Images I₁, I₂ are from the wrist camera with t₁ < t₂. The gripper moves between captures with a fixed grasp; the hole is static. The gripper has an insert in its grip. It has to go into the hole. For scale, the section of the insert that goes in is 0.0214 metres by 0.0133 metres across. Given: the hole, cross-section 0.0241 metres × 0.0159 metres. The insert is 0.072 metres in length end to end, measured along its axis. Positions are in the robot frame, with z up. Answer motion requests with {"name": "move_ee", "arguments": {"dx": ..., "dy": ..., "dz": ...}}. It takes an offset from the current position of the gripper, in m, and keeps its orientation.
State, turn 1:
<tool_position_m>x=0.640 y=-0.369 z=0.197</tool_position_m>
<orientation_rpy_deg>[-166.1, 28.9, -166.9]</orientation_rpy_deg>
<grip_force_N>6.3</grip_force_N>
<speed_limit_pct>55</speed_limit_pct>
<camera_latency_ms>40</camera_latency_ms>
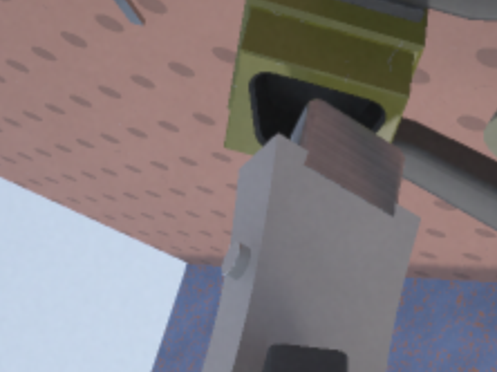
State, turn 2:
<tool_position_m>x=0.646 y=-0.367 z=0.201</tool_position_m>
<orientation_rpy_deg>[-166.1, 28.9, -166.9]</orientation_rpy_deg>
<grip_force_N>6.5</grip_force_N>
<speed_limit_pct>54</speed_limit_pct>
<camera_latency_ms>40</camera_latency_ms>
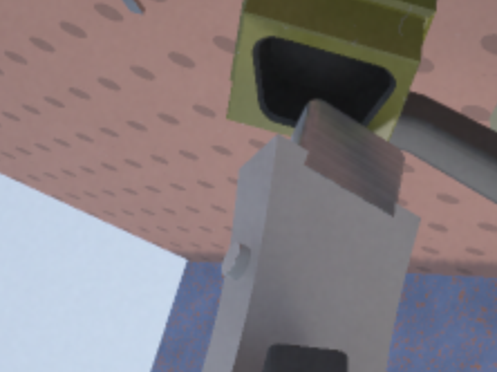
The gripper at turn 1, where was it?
x=0.640 y=-0.369 z=0.197
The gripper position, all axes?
x=0.646 y=-0.367 z=0.201
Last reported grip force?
6.5 N
